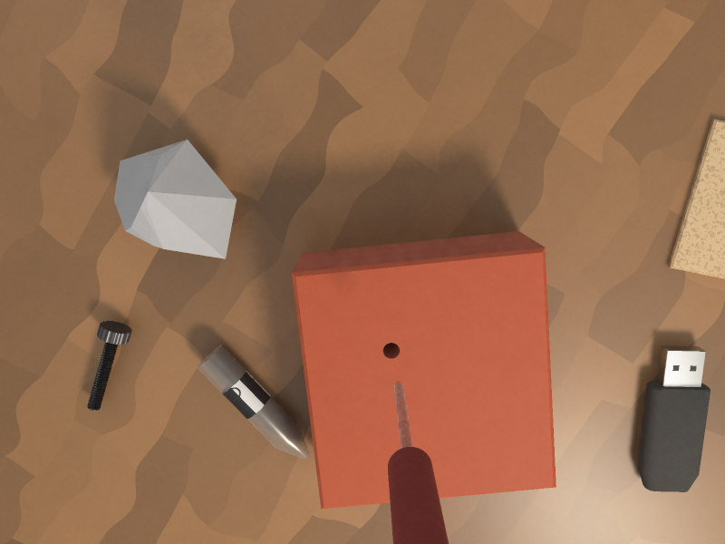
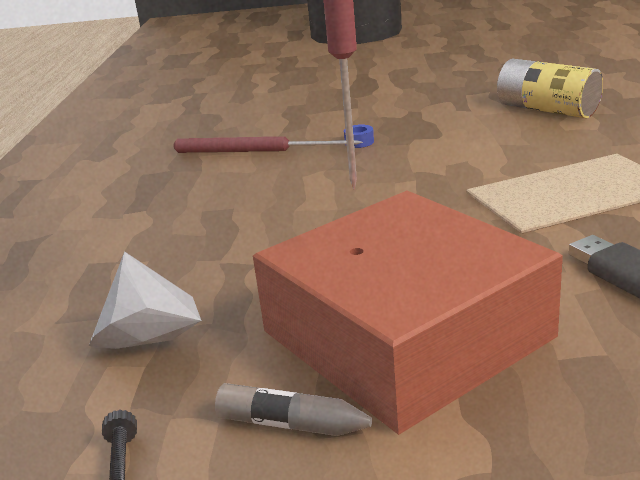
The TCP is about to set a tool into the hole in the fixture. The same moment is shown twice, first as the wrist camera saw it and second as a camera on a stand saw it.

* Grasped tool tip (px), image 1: (397, 381)
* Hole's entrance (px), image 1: (391, 350)
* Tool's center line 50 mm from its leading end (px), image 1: (413, 491)
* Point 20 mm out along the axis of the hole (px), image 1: (395, 377)
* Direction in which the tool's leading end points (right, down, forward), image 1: [0.00, -0.20, 0.98]
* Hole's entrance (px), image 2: (356, 251)
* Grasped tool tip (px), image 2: (354, 189)
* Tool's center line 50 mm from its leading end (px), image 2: (339, 20)
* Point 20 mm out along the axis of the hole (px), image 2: (351, 193)
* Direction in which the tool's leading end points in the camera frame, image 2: [0.10, 0.88, 0.46]
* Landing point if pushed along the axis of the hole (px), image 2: (359, 251)
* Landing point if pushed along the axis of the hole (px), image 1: (393, 352)
